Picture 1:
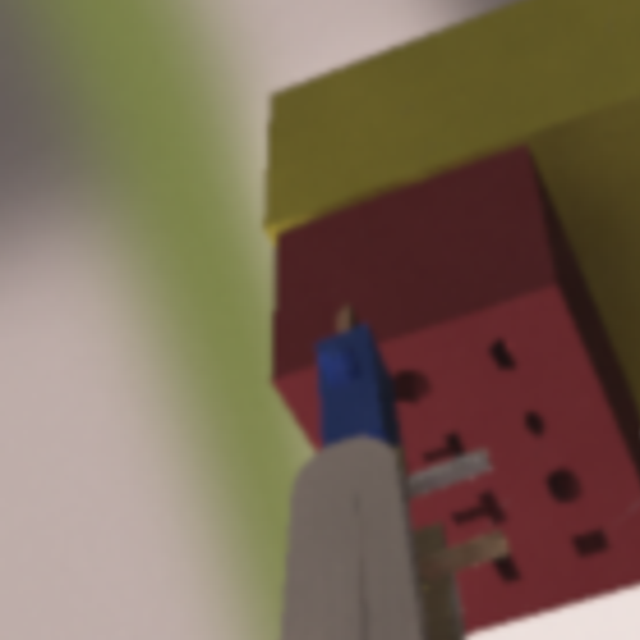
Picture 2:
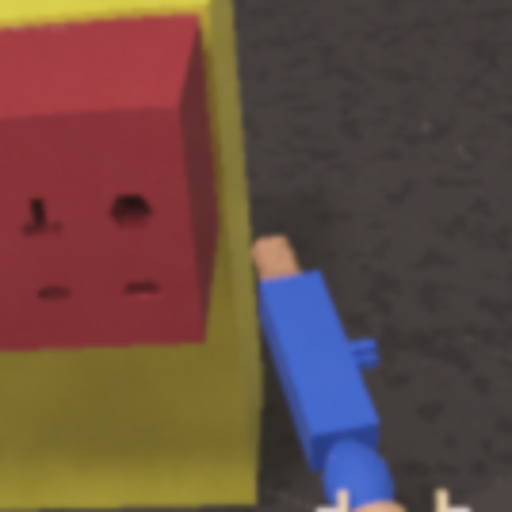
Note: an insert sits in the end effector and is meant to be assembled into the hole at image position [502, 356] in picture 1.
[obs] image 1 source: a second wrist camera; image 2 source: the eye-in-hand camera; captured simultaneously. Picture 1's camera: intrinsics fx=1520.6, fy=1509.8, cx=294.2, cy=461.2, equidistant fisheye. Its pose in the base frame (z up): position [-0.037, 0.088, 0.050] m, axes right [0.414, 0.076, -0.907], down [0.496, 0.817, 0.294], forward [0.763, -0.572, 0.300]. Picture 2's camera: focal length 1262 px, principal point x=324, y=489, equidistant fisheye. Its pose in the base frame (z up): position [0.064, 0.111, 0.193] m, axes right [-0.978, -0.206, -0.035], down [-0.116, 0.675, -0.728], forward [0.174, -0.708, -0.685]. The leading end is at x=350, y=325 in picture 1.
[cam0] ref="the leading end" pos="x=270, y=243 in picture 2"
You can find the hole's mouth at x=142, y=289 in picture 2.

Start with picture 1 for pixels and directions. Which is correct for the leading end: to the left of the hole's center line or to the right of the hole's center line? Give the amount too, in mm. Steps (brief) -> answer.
Leading end at x=350, y=325, hole at x=502, y=356
Gap along the axis ≈ 10.2 mm
Pushed straight in, it lands at x=349, y=277
Its miss has a component of 145.4 px to the left
Scale that way ≈ 7.29 px/mm
Offset = 145.4 / 7.29 = 19.9 mm
=> left, 19.9 mm
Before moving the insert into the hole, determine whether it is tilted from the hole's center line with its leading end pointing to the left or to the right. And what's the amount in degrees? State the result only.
left, 3°
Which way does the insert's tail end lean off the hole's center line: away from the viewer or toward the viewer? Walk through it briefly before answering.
If it were straight, the insert would be seen about 39° from end-on
It's seen about 23° from end-on
Its tail end leans 39 - 23 = 16° toward the viewer, so its leading end points away from the viewer
=> toward
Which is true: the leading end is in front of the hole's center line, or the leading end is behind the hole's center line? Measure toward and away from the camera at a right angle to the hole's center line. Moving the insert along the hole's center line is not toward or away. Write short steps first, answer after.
Picture 1: leading end at x=350, y=325, hole at x=502, y=356
Picture 2: leading end at x=270, y=243, hole at x=142, y=289
Let g be the gap along the axis, d the offset away from picture 1's camera, and s the offset to the right in picture 1
s ≈ -19.9 mm
In picture 1 it looks -6.7 mm out along the axis: 0.65 g + 0.76 d + 0.05 s = -6.7
In picture 2 it looks 16.6 mm across the axis (right is positive): -1.0 d - 0.02 s = 16.6
Solving: g = 10.2 mm, d = -16.2 mm
=> in front
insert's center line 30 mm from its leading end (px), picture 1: x=361, y=428
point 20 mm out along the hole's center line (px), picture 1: x=515, y=454
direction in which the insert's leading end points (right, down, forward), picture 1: [-0.01, -0.46, 0.89]
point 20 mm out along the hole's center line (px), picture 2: x=126, y=367
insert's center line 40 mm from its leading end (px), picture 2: x=344, y=446
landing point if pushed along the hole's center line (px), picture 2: x=272, y=207
